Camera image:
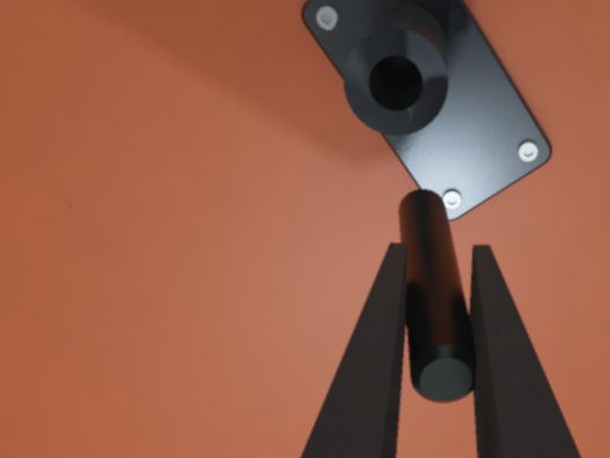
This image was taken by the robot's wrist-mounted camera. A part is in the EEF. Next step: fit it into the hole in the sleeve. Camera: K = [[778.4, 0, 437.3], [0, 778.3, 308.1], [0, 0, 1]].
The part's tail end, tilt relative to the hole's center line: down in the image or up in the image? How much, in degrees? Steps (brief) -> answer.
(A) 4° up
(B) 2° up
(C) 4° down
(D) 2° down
Tip at (422, 208)
50 mm back along its center line: (443, 360)
If it were straight, that would be at (414, 338)
The difference has a component of 22.4 px down in the image
At about 6.97 px/mm, that's 22.4 / 6.97 = 3.2 mm
Its tail end leans asin(3.2 / 50) = 4° that way, so its tip points up in the image
So: C

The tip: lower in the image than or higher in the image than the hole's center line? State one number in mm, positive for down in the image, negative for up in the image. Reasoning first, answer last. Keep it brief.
Tip at (422, 208), hole at (395, 83)
Gap along the axis ≈ 3.7 mm
Pushed straight in, it lands at (422, 202)
Its miss has a component of 118.7 px down in the image
Scale that way ≈ 5.49 px/mm
Offset = 118.7 / 5.49 = 21.6 mm
So: 21.6

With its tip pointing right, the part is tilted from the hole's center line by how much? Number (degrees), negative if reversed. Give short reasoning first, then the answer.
Tip at (422, 208)
50 mm back along its center line: (443, 360)
If it were straight, that would be at (414, 338)
The difference has a component of 28.7 px right
At about 7.96 px/mm, that's 28.7 / 7.96 = 3.6 mm
Its tail end leans asin(3.6 / 50) = 4° that way, so its tip points left
So: -4
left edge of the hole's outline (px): (368, 83)
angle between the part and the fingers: 5°
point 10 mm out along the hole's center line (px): (392, 94)
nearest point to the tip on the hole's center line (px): (394, 87)
